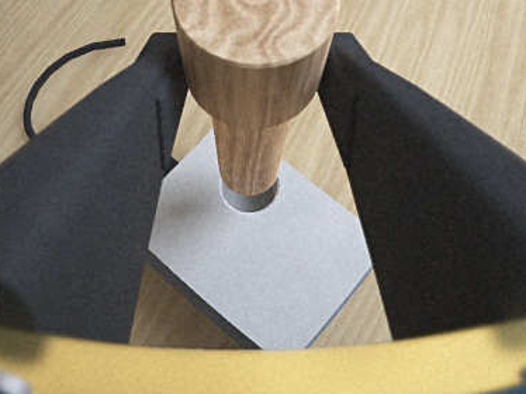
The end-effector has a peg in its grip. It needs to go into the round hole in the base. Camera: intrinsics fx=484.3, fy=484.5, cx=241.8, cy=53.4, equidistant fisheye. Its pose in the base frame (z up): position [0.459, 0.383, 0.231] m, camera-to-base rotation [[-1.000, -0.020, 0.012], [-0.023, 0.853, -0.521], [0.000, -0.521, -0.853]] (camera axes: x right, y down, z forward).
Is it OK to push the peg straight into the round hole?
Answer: Yes. It's lined up and straight, so push it straight in.
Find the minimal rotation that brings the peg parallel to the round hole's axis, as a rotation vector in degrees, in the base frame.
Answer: [0, 0, 0]
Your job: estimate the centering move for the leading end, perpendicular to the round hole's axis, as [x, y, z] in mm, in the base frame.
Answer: [-0.4, 0.0, 0.0]
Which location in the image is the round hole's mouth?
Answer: [249, 185]
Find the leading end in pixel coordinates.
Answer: [249, 167]
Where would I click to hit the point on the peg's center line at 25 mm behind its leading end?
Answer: [250, 141]
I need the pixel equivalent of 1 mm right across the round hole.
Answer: 2.5
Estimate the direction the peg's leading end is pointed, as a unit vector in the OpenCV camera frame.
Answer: [0.00, 0.52, 0.85]
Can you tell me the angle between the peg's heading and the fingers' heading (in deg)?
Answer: 50
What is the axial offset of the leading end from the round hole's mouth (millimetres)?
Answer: 23.2
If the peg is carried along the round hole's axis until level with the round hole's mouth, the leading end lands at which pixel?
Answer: [248, 185]
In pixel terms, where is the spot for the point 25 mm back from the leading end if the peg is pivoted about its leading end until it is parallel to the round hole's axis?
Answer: [250, 141]
